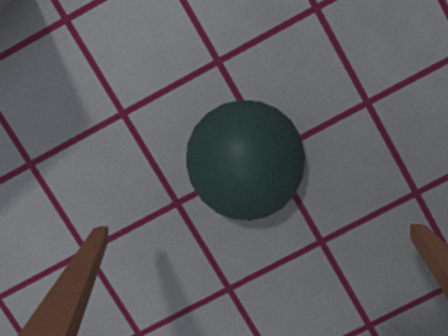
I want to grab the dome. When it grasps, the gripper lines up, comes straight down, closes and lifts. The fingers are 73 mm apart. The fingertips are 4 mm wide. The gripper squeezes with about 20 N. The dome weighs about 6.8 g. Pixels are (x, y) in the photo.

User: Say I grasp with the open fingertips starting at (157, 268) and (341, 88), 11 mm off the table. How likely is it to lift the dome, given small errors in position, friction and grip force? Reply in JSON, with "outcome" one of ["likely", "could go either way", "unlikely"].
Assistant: {"outcome": "could go either way"}
